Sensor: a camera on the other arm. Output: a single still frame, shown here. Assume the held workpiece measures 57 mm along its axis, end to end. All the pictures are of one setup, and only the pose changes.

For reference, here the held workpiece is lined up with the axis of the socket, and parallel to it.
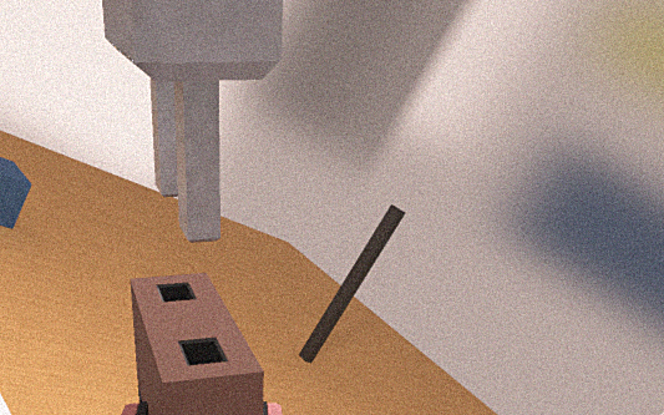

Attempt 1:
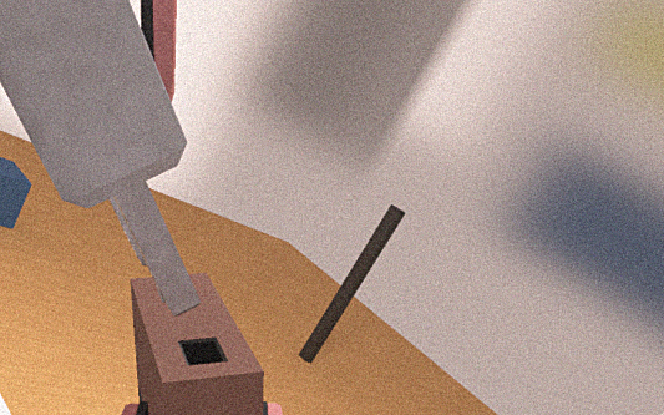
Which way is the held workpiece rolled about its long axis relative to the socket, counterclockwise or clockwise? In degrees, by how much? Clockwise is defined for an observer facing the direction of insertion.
counterclockwise, 4°
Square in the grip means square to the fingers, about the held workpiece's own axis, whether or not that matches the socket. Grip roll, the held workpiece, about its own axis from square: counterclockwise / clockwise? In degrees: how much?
counterclockwise, 16°
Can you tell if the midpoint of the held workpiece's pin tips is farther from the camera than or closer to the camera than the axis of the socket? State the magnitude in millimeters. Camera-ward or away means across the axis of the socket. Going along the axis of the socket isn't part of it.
farther, 2 mm
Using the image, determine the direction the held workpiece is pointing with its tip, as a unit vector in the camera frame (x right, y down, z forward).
[0.35, 0.79, 0.51]
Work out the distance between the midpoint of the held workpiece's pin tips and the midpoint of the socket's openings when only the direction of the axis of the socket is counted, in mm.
6 mm

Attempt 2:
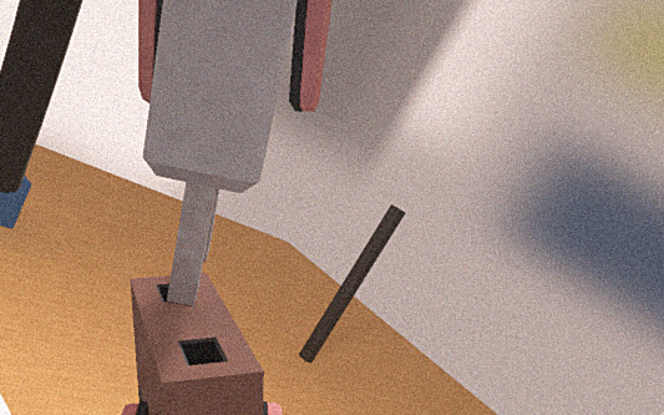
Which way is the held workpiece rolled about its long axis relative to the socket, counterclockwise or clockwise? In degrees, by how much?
clockwise, 16°
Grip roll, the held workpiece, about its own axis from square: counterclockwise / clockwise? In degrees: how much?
counterclockwise, 10°
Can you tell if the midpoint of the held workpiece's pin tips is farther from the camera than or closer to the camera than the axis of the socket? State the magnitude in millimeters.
farther, 13 mm
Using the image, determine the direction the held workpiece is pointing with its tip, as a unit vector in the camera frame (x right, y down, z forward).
[-0.20, 0.88, 0.43]
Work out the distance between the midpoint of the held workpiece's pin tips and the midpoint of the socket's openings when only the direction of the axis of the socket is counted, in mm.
2 mm

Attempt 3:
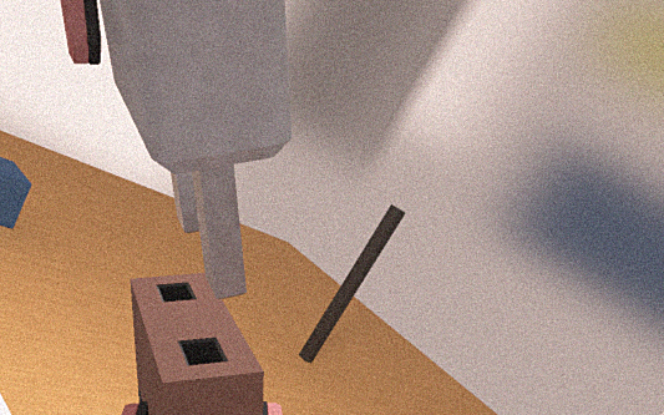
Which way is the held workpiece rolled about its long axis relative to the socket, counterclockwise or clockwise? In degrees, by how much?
0°
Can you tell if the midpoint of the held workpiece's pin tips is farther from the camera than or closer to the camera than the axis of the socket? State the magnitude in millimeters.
farther, 1 mm
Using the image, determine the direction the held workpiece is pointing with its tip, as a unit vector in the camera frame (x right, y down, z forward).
[0.09, 0.82, 0.57]
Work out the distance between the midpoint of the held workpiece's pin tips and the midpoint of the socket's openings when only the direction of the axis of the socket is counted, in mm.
10 mm

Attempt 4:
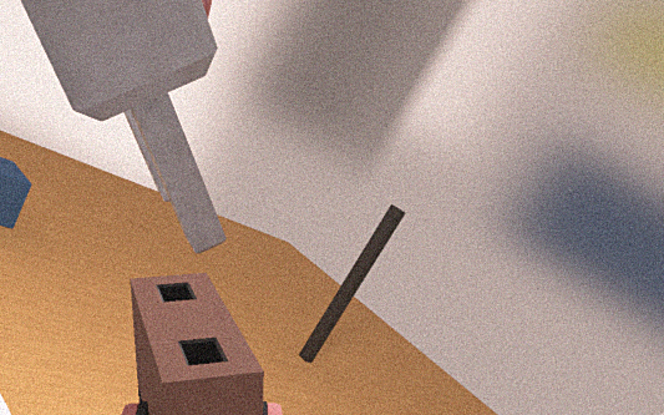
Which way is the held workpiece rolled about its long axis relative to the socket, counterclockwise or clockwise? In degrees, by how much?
counterclockwise, 1°
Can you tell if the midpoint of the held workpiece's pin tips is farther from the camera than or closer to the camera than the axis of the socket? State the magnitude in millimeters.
closer, 3 mm
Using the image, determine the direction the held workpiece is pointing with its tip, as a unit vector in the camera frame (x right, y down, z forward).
[0.33, 0.77, 0.54]
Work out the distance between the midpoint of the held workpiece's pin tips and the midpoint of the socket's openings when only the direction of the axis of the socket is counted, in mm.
16 mm

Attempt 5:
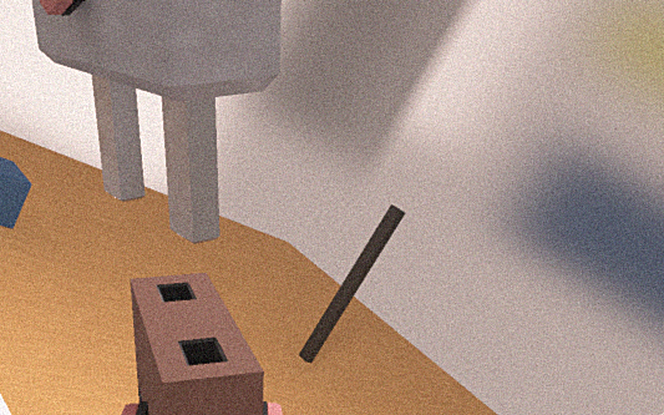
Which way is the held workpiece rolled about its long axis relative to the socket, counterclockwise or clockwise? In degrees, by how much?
counterclockwise, 19°
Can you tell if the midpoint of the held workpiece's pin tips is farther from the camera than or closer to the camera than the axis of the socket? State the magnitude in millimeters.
farther, 5 mm
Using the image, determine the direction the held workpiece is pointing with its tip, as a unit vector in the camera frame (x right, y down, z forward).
[0.01, 0.86, 0.51]
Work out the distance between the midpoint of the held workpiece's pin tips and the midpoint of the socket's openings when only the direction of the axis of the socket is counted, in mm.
14 mm

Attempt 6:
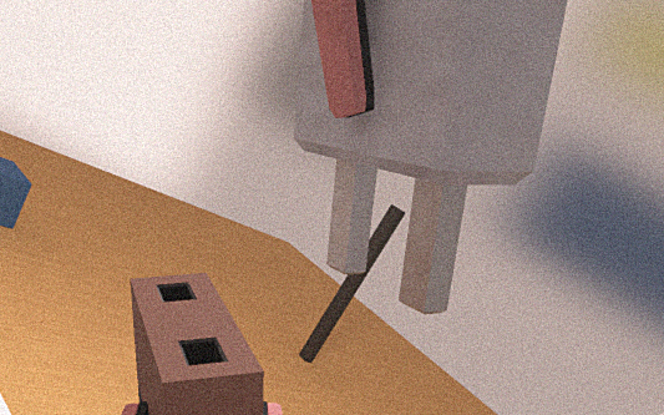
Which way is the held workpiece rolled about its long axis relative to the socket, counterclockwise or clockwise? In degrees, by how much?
counterclockwise, 9°
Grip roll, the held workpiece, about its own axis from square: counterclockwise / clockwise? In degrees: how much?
clockwise, 8°
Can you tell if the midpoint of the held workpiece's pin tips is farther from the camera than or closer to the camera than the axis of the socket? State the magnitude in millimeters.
farther, 12 mm
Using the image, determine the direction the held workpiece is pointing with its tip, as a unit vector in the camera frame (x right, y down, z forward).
[-0.05, 0.92, 0.38]
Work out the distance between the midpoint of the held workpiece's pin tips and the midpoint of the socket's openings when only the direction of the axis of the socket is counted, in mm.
1 mm

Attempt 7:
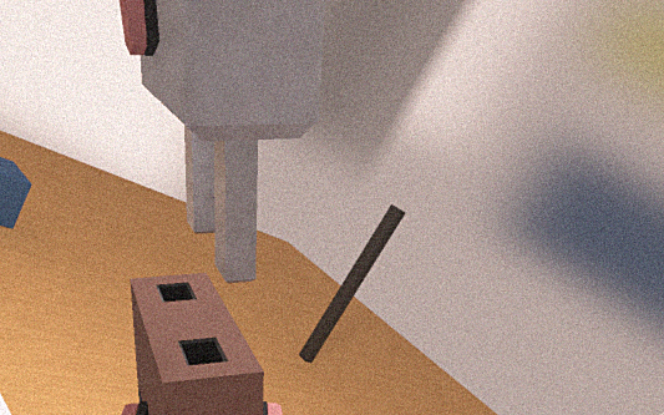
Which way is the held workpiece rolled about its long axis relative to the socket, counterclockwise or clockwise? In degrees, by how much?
0°
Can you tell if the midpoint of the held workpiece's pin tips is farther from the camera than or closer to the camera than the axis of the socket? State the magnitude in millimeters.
farther, 3 mm
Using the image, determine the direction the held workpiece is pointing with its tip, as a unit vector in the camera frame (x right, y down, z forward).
[-0.01, 0.88, 0.47]
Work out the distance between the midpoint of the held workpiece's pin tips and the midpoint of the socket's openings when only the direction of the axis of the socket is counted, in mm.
9 mm
